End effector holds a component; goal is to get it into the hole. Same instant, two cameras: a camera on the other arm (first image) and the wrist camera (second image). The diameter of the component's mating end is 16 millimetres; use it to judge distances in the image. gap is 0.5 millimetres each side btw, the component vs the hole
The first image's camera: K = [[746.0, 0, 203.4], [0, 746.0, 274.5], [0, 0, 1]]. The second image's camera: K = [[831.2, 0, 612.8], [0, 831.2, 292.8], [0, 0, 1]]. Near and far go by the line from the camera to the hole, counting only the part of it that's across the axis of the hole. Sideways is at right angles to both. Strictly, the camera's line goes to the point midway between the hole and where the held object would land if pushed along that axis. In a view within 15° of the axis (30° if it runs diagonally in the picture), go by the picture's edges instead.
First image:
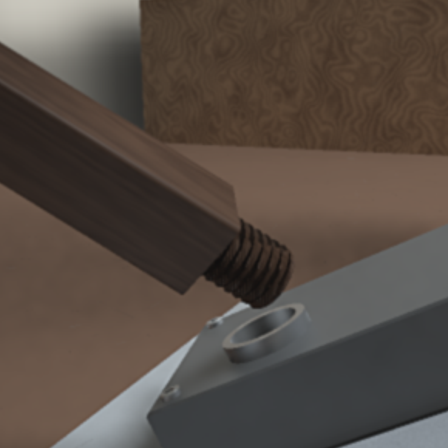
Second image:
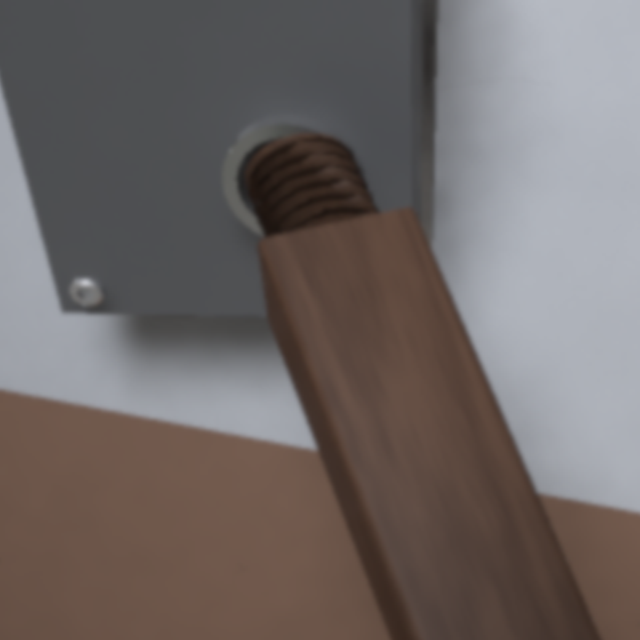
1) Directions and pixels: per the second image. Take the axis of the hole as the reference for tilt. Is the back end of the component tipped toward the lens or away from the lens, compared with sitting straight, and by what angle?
Away from the lens, 14°
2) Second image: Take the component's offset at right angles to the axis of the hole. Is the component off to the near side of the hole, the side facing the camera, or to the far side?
near
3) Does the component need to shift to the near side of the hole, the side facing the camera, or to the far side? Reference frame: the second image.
far
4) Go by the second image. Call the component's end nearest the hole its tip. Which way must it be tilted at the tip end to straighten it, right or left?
right
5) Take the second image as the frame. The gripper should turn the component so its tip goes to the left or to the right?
So the tip goes to the right.
